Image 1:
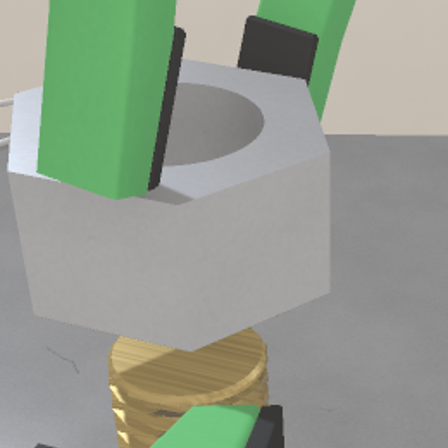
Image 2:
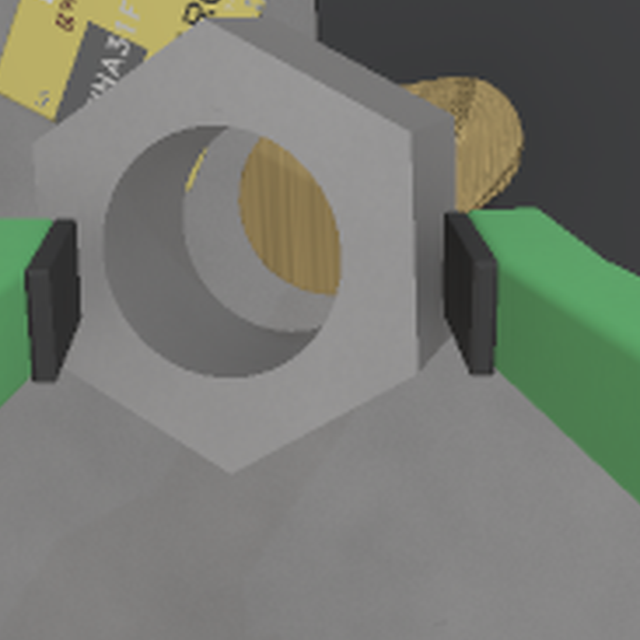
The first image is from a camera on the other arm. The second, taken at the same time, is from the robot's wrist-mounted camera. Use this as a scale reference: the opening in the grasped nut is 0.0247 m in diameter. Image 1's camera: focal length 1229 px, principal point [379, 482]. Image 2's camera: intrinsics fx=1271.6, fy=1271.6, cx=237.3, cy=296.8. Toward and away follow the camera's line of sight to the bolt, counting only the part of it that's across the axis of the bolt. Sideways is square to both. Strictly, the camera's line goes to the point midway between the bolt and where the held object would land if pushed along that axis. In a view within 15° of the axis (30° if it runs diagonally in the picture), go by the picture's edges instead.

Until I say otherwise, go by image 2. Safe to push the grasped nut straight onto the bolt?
Yes. It's lined up and straight, so slide it straight on.
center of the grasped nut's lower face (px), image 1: [179, 262]
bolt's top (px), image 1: [187, 351]
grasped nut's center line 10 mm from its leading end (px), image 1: [173, 196]
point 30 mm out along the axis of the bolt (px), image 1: [170, 160]
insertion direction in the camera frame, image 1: [-0.03, 0.76, 0.65]
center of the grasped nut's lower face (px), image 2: [285, 222]
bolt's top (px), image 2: [325, 203]
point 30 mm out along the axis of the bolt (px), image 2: [238, 243]
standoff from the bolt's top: 14.9 mm
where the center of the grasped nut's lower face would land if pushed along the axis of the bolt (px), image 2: [324, 204]
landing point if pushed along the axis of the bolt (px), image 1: [187, 352]
